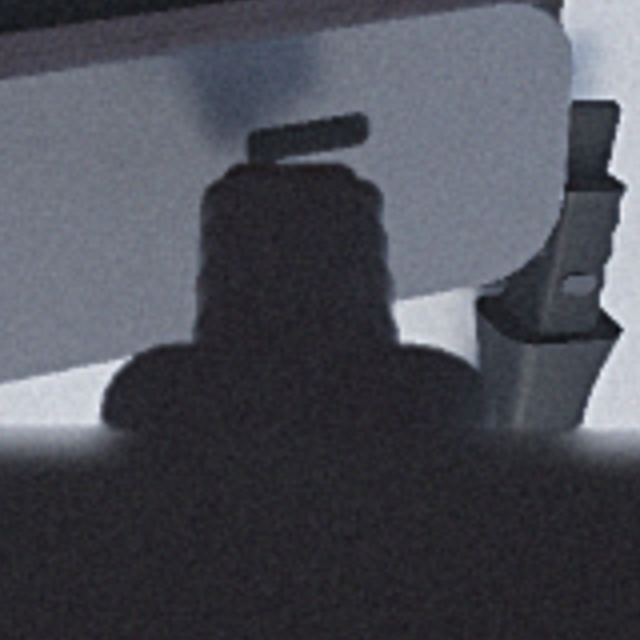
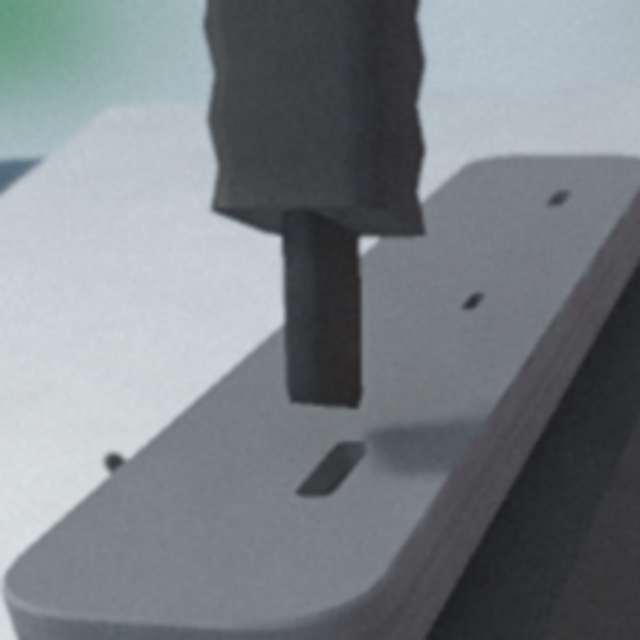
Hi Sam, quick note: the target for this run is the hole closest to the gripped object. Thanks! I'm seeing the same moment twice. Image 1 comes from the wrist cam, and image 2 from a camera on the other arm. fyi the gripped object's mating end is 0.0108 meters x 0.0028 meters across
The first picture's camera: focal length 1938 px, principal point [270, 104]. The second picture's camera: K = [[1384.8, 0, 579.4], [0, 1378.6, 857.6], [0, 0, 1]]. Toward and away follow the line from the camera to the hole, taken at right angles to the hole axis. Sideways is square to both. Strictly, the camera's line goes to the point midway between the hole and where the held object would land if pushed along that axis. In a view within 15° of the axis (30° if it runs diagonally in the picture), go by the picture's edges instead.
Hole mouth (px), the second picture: [334, 468]
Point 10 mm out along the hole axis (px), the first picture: [359, 188]
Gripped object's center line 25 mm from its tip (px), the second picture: [318, 46]
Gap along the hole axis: 3.7 mm

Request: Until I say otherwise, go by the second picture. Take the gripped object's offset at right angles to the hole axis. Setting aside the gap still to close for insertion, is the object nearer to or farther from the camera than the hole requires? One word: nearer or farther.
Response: farther

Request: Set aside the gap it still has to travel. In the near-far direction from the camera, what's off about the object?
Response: It's too far from the camera.
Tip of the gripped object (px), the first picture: [290, 176]
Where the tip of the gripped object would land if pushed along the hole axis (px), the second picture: [332, 451]

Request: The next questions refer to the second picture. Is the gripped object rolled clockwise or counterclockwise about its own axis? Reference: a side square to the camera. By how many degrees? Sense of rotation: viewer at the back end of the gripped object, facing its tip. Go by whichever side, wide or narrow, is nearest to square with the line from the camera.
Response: Clockwise, 21°
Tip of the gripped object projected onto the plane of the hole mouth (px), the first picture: [272, 157]

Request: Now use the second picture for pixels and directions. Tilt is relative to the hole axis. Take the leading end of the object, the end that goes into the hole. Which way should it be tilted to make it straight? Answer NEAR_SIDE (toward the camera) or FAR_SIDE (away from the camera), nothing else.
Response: FAR_SIDE
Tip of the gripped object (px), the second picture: [325, 405]
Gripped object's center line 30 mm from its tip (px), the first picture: [294, 381]
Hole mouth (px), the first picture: [308, 138]
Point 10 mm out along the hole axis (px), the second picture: [315, 337]

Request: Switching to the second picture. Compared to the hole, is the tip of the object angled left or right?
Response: Left.

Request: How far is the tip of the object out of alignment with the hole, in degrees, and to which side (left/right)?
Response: 8 degrees, left

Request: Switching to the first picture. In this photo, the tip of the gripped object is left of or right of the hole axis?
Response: Left

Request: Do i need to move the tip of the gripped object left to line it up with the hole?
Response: No
